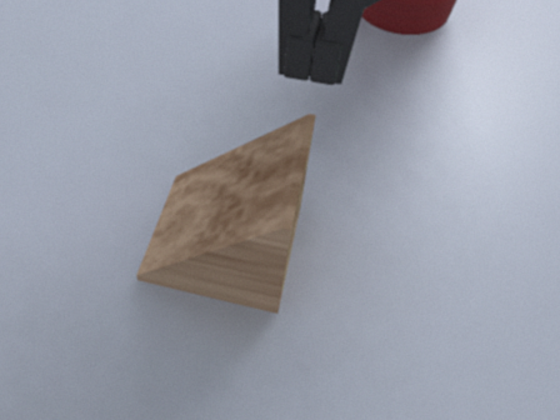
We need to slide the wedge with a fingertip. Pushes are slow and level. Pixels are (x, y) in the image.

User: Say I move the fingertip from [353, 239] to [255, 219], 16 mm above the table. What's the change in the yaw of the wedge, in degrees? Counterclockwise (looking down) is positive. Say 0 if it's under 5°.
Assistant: 0
